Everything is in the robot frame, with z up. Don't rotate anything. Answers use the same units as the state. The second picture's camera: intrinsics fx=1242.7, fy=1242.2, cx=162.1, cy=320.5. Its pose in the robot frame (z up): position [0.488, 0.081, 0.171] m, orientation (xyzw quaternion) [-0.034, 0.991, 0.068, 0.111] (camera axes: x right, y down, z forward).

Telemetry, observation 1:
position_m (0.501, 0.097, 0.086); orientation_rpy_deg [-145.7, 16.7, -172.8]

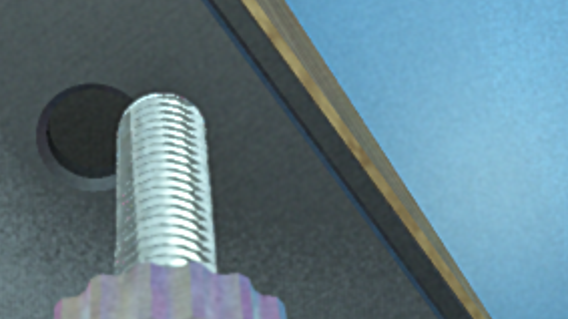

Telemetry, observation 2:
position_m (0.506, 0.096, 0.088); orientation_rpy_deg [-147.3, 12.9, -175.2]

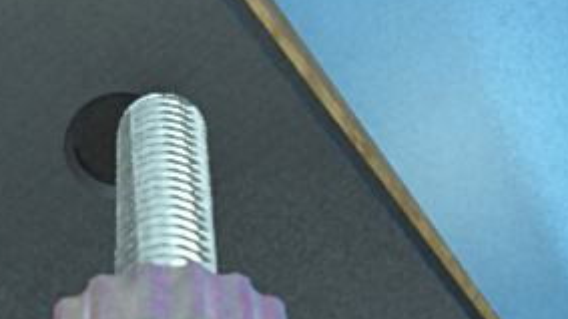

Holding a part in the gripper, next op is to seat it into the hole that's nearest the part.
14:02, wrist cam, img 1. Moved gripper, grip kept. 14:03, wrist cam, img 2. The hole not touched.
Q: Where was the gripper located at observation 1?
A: (0.501, 0.097, 0.086)
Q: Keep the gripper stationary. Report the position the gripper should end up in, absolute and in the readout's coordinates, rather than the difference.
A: (0.506, 0.096, 0.088)
